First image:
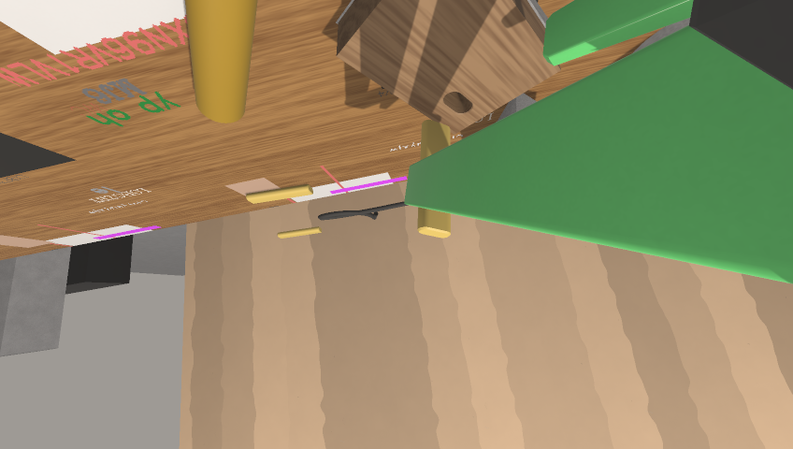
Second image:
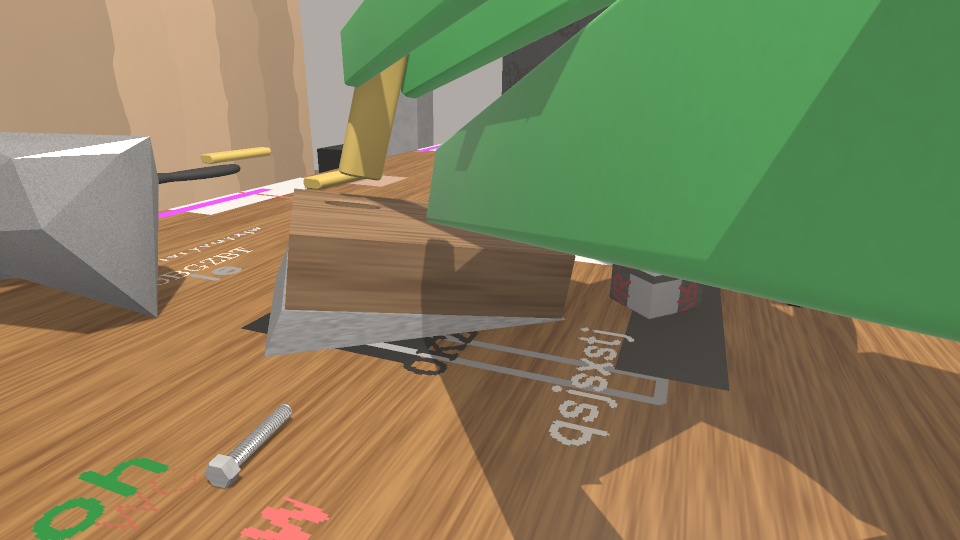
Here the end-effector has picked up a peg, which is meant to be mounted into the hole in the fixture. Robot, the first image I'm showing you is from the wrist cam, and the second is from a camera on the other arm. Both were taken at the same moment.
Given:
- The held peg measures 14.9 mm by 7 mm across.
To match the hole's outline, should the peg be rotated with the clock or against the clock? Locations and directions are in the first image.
with

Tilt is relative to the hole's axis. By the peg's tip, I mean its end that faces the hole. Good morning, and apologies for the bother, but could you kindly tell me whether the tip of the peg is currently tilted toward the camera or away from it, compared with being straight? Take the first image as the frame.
Away

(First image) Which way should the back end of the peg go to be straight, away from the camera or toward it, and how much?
Away from the camera, 5 degrees.

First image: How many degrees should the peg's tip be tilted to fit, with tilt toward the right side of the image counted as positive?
-4°

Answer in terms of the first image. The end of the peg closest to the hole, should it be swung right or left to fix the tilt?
It should be swung left.

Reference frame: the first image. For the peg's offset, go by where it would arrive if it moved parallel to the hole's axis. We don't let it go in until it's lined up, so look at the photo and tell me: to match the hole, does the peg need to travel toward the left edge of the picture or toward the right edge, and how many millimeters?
Toward the right edge, 11.7 mm

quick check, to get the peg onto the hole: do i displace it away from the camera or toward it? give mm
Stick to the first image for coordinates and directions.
toward the camera, 5.1 mm

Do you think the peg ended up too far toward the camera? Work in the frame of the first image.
No

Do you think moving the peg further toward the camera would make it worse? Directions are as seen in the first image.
No
